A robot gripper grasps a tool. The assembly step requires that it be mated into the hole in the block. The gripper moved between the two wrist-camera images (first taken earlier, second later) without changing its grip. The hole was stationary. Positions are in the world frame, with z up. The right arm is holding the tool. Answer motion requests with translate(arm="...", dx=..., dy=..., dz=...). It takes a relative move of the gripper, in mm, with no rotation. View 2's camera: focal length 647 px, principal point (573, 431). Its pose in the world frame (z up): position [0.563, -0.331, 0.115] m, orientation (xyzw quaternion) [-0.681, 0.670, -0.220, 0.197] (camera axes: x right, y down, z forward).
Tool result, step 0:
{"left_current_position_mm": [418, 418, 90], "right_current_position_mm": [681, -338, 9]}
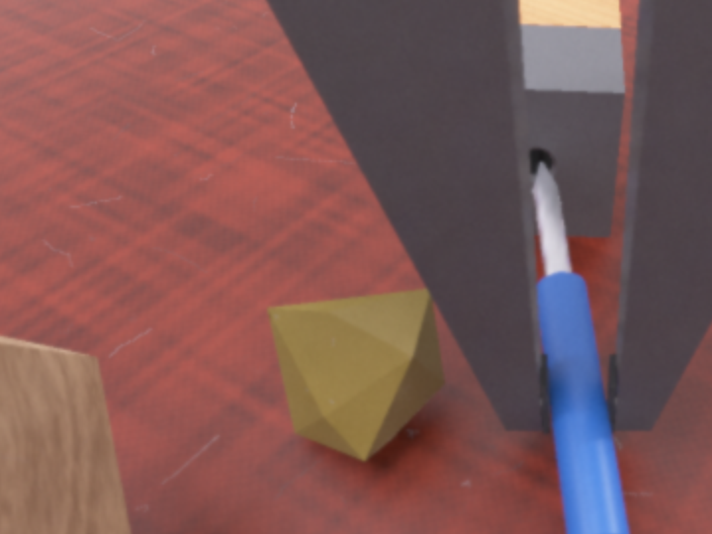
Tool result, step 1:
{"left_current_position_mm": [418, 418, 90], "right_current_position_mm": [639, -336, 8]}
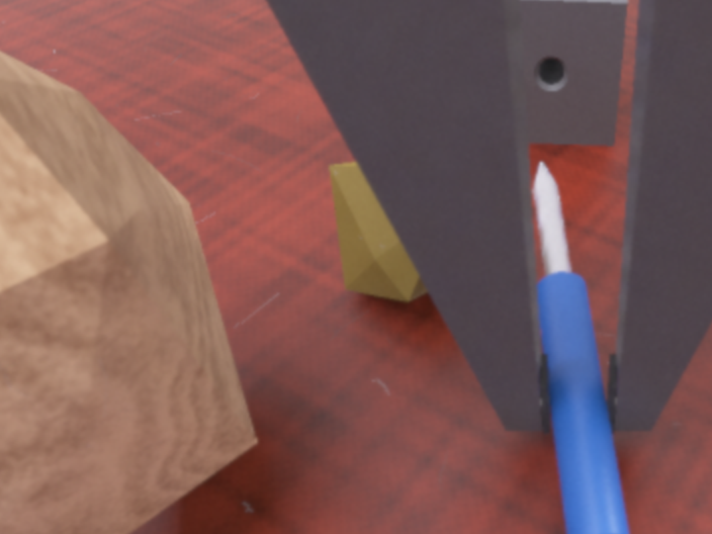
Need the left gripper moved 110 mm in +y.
translate(arm="left", dx=0, dy=110, dz=0)
